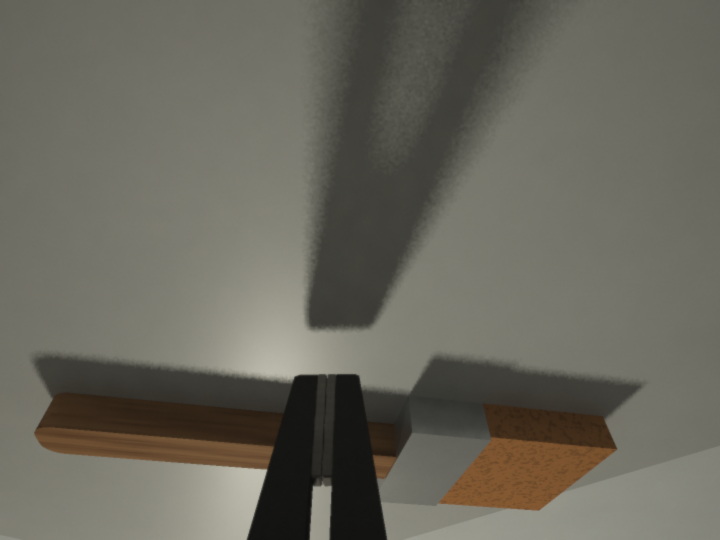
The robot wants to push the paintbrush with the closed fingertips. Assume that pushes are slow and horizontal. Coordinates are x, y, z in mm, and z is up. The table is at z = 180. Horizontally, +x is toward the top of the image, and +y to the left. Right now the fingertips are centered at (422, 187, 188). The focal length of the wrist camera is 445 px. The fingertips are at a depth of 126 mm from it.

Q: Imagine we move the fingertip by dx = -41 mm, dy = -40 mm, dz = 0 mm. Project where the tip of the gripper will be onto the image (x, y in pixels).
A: (448, 445)

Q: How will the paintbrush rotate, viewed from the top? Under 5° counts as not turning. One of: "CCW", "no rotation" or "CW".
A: CW
